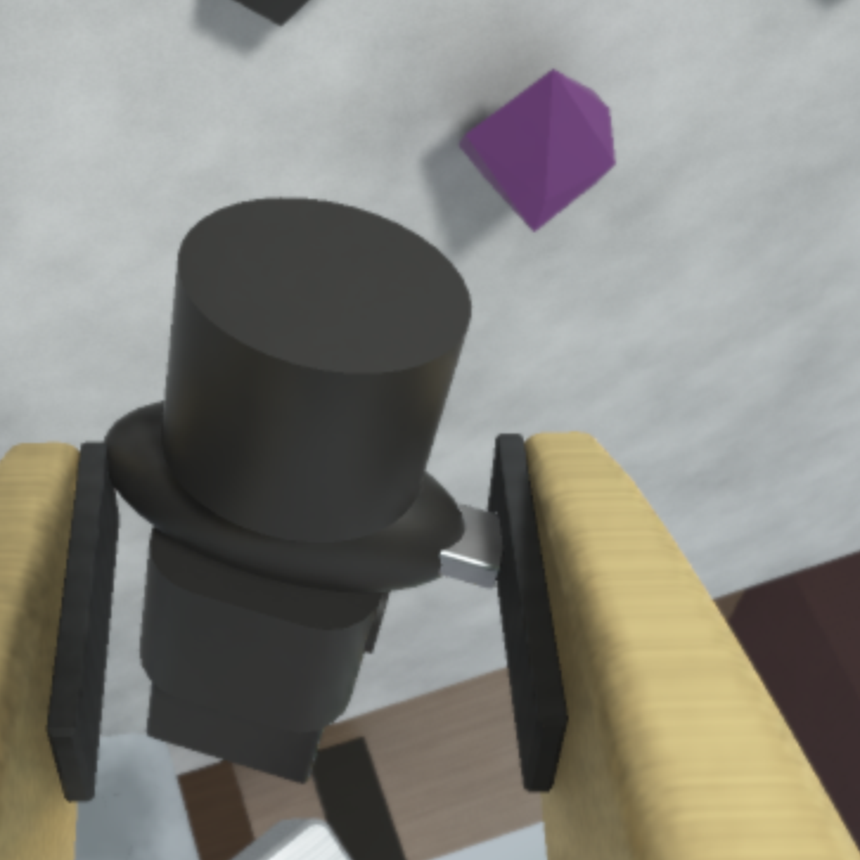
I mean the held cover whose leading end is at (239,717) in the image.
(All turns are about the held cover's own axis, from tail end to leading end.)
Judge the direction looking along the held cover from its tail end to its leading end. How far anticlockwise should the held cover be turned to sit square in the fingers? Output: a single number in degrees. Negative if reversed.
15.6

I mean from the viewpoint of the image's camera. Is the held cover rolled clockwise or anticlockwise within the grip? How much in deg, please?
15.6 degrees clockwise

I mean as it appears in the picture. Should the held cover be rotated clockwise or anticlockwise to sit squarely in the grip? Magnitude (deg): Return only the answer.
15.6 degrees anticlockwise

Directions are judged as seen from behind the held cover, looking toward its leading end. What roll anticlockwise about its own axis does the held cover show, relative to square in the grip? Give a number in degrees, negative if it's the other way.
-15.6
